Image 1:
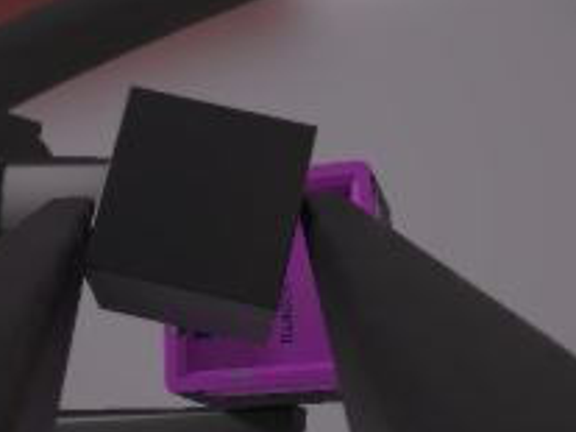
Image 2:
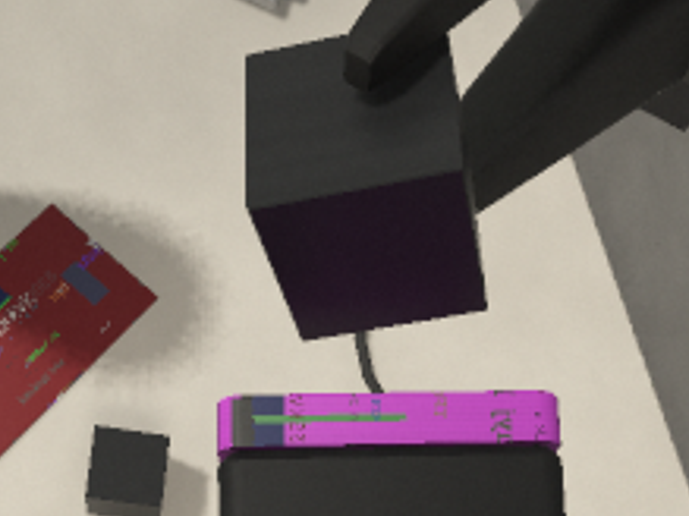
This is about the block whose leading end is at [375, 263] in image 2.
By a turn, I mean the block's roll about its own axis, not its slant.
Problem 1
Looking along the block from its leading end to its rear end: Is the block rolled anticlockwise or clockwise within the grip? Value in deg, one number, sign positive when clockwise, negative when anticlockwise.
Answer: -14.4
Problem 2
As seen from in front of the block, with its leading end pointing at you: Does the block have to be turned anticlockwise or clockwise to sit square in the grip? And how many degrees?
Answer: Clockwise, 14.4 degrees
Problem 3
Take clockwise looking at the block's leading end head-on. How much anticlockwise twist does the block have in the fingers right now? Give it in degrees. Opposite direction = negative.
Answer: 14.4
